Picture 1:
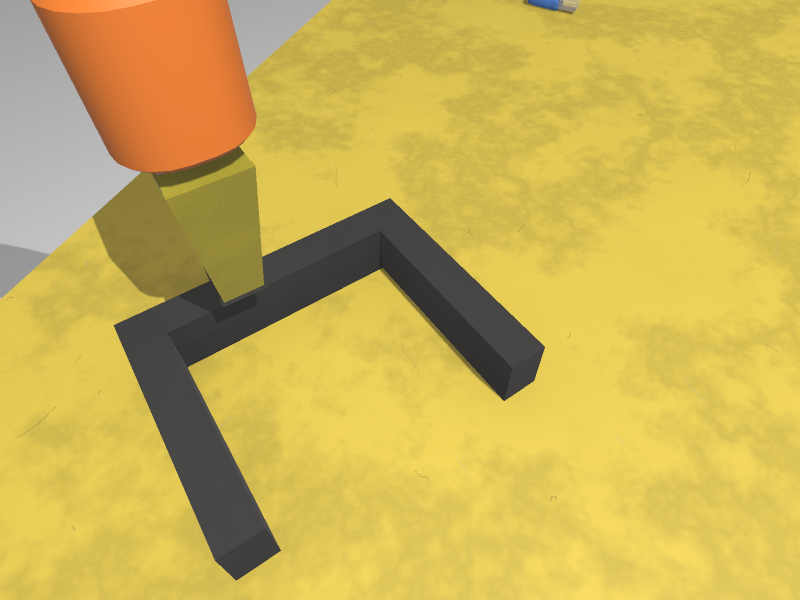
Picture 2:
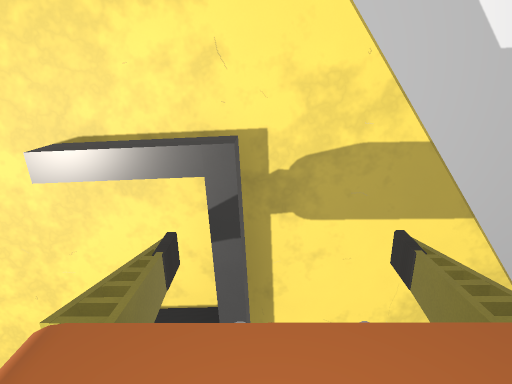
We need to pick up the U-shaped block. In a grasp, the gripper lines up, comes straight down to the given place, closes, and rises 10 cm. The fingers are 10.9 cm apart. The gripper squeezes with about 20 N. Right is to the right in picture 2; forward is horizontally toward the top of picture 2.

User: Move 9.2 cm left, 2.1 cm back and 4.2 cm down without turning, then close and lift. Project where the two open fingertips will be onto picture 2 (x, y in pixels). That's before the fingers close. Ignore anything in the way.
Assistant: (60, 244) and (222, 243)

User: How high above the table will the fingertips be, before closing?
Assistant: 0.4 cm

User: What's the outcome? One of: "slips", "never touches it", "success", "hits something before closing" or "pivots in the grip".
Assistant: hits something before closing
